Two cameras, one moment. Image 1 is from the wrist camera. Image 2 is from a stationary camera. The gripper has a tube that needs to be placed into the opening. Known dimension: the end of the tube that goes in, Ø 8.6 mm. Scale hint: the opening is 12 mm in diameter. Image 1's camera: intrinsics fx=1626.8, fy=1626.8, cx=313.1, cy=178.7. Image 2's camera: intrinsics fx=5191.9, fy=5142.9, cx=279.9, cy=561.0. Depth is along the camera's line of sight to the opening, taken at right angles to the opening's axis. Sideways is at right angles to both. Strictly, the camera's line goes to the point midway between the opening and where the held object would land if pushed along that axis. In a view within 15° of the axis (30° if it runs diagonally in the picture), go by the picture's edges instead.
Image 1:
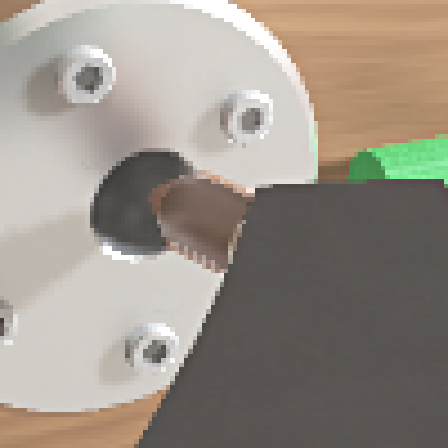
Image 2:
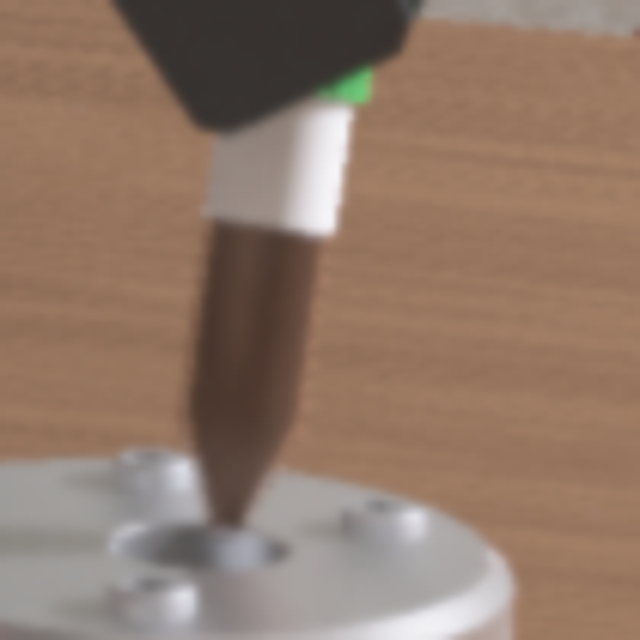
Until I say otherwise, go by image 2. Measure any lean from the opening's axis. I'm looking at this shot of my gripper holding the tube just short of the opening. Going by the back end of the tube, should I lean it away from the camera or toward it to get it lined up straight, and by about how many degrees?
Toward the camera, 10°

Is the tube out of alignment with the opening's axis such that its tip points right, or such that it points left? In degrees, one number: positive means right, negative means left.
-5

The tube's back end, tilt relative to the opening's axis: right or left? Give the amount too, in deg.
right, 5°

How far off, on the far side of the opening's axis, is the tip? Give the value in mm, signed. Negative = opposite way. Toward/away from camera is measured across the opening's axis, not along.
1

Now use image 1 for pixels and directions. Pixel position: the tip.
x=160, y=196

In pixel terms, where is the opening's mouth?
x=146, y=205

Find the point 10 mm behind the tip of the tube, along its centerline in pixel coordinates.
x=208, y=219

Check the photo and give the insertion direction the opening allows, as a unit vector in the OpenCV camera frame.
[-0.49, -0.40, 0.77]

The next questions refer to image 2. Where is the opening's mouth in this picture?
x=200, y=545

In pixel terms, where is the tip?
x=223, y=538

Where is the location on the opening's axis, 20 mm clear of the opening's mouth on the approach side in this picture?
x=213, y=254

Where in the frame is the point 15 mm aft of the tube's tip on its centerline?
x=254, y=318

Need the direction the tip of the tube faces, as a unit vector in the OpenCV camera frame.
[-0.14, 0.99, 0.09]

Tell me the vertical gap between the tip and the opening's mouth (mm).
0 mm

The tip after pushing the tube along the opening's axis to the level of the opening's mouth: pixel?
x=223, y=543

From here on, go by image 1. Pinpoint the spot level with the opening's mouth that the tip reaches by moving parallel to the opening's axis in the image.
x=158, y=194
